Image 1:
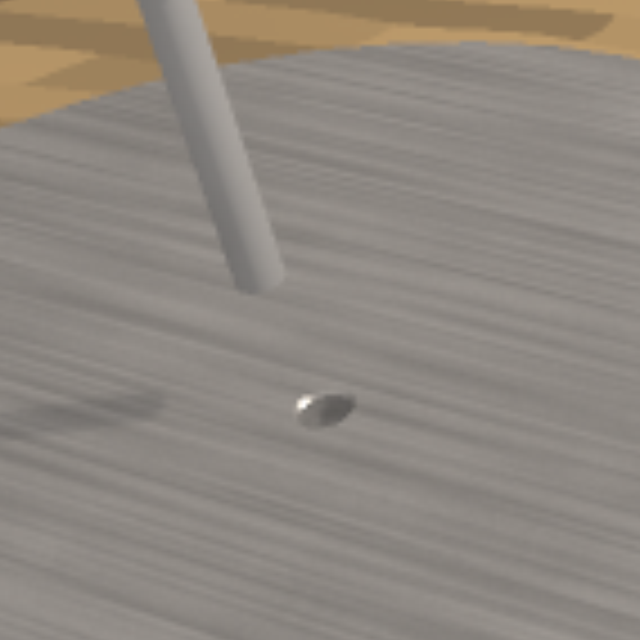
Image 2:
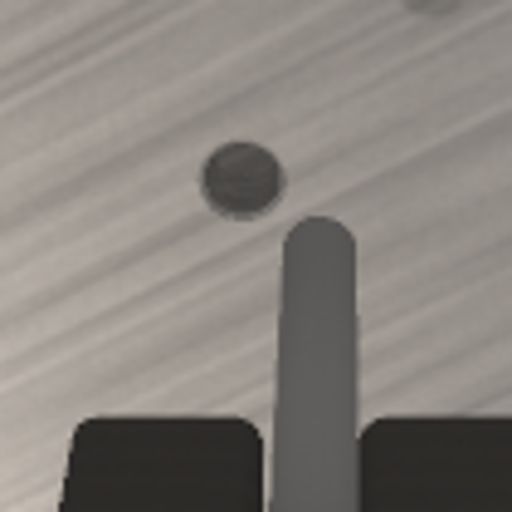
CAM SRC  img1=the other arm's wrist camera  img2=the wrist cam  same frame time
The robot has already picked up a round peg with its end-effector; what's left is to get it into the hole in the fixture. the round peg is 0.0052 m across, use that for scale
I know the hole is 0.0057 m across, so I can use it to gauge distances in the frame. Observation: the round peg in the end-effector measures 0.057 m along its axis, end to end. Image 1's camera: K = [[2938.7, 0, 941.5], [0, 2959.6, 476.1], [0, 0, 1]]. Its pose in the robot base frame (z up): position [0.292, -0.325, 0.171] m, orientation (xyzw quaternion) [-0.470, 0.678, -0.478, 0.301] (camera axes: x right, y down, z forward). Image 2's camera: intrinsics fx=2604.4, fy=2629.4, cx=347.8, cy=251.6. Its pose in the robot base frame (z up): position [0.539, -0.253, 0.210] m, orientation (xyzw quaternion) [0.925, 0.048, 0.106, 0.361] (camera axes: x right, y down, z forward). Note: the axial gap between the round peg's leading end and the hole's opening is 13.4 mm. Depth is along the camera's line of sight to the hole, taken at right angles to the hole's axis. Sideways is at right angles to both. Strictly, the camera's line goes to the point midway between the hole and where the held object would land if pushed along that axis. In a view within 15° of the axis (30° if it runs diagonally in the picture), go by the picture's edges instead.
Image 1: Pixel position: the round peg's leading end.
(260, 279)
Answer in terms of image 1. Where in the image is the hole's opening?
(324, 408)
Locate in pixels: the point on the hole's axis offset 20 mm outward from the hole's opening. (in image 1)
(270, 246)
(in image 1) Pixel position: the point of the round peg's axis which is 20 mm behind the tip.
(202, 108)
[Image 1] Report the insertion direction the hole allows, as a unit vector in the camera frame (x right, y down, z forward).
[0.14, 0.78, 0.61]
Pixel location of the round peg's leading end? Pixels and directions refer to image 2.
(319, 250)
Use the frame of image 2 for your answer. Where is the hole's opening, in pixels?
(242, 180)
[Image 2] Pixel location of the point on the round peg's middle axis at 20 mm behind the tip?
(316, 390)
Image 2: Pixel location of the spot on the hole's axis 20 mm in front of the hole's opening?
(231, 304)
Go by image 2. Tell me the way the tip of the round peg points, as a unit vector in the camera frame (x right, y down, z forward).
[0.00, -0.44, 0.90]
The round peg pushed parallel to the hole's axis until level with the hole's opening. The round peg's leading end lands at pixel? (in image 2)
(321, 170)
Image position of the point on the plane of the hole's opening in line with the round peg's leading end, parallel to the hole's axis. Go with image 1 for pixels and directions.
(296, 385)
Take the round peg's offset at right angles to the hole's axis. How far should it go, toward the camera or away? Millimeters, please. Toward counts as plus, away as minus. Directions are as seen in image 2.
-1.2 mm
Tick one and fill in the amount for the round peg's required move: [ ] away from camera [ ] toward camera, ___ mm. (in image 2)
Away from camera, 1.2 mm
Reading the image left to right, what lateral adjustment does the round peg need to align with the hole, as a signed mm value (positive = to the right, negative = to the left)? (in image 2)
-5.8 mm
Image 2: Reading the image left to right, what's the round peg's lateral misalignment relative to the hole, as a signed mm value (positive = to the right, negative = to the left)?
+5.8 mm
